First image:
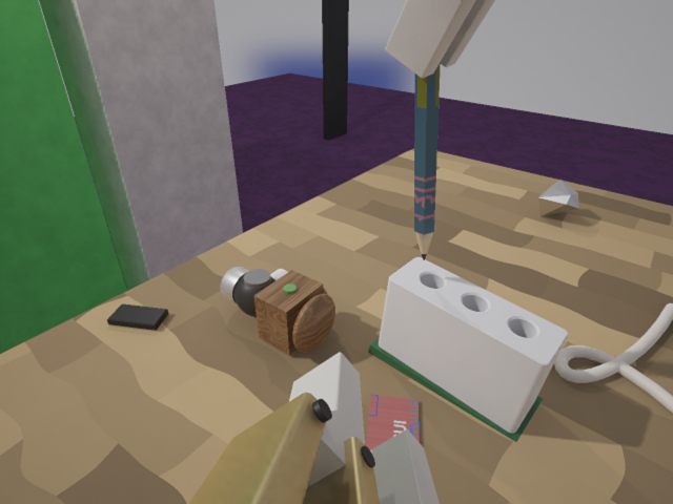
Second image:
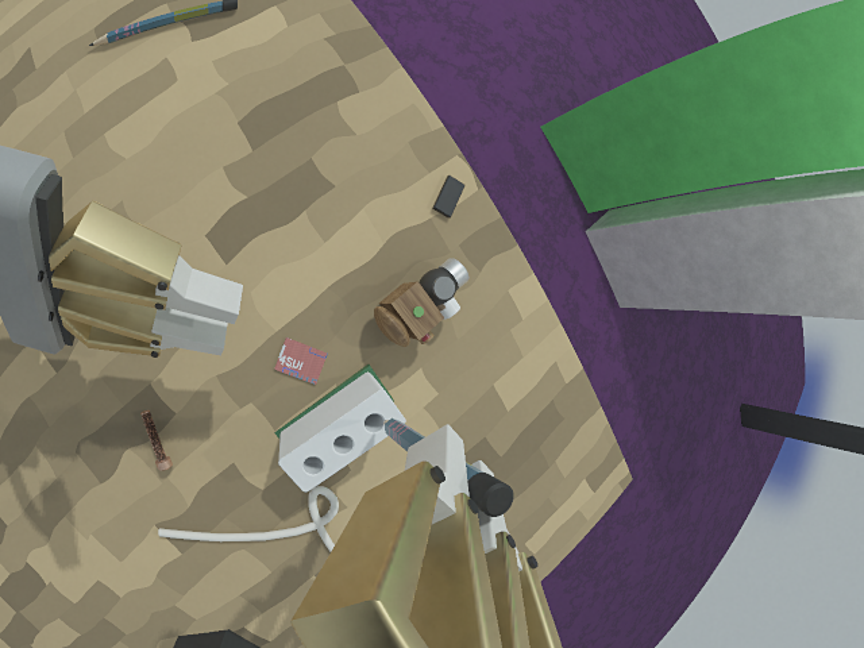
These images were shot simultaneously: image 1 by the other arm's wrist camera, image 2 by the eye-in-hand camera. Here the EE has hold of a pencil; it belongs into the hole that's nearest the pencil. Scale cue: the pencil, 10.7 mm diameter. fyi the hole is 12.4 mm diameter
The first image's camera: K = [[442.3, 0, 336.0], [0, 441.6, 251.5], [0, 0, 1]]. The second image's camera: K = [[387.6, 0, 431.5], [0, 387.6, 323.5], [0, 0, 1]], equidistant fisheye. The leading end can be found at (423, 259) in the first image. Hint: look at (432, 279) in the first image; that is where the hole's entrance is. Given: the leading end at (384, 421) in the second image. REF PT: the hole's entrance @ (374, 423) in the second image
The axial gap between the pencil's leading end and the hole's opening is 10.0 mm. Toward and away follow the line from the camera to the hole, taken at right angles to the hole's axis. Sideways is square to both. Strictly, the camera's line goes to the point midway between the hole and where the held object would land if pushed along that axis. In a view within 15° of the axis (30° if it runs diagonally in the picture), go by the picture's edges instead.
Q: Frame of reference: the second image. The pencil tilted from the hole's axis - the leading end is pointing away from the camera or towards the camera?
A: Away

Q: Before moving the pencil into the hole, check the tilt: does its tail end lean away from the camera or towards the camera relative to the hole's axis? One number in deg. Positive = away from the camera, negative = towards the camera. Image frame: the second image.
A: -7

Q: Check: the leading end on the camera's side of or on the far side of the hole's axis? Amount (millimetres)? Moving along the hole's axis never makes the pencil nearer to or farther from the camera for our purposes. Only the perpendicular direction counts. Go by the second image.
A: Camera's side, 2.2 mm

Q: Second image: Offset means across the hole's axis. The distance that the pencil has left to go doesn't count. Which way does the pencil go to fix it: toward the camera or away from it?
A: Away from the camera, 2.2 mm.

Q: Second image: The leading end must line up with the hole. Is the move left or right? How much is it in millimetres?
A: Left, 6.2 mm

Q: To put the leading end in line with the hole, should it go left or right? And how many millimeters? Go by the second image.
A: Left, 6.2 mm

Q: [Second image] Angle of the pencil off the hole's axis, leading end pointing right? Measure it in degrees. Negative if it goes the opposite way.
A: -6
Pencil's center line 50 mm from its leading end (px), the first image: (425, 167)
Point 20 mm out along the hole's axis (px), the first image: (440, 247)
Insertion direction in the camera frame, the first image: [-0.06, 0.82, 0.57]
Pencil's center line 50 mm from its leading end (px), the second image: (410, 440)
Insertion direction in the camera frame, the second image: [-0.33, -0.10, 0.94]
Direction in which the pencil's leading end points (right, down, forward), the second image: [-0.36, 0.05, 0.93]
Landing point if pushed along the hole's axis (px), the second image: (381, 415)
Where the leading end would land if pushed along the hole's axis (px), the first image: (420, 275)

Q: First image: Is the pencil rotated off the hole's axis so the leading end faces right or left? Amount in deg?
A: Right, 8°

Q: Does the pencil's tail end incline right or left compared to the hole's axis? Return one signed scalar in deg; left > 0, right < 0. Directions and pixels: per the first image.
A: 8
